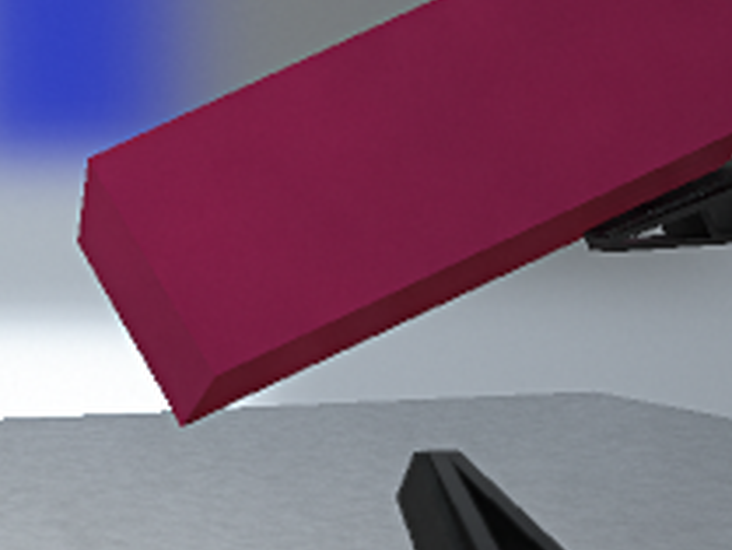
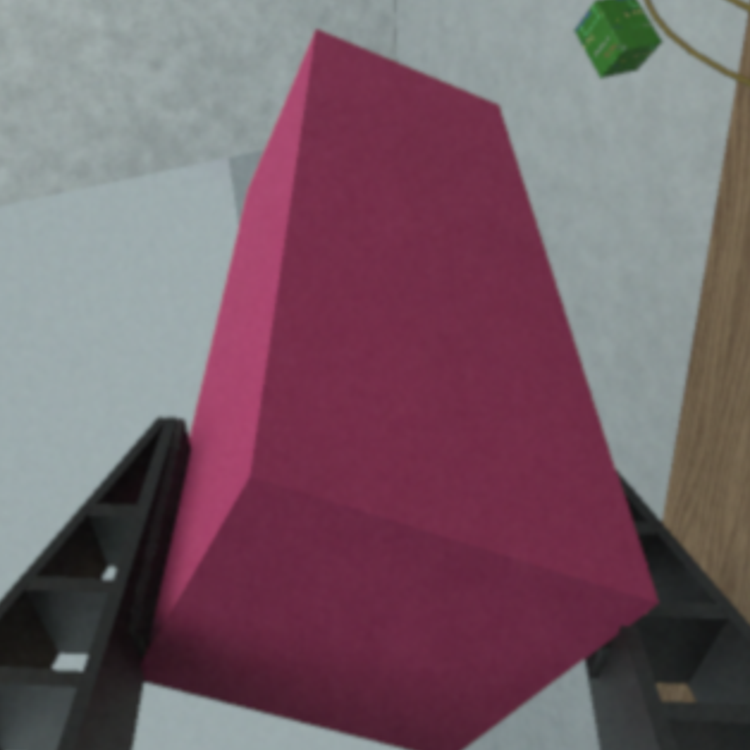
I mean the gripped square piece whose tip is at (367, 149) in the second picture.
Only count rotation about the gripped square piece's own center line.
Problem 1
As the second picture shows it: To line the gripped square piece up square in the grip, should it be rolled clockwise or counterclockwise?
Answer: counterclockwise
